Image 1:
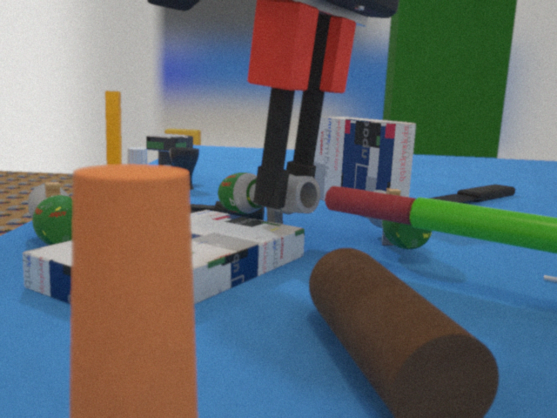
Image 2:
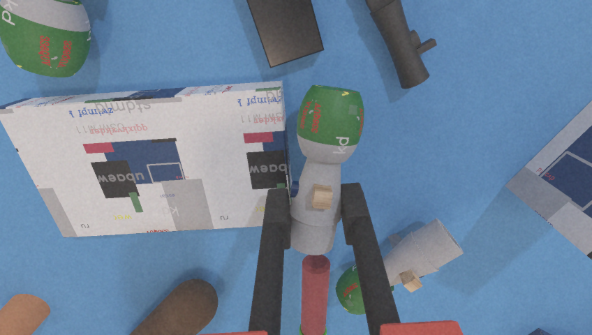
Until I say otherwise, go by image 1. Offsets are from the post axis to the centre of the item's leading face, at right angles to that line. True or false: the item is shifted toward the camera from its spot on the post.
True
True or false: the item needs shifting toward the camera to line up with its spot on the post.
False
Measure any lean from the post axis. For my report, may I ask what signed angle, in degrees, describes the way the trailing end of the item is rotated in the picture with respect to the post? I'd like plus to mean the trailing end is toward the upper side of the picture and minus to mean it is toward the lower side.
-6°
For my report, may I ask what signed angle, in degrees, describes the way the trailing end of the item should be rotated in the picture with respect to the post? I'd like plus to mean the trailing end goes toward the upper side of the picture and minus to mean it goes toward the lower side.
+6°
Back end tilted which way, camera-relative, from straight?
Away from the camera.
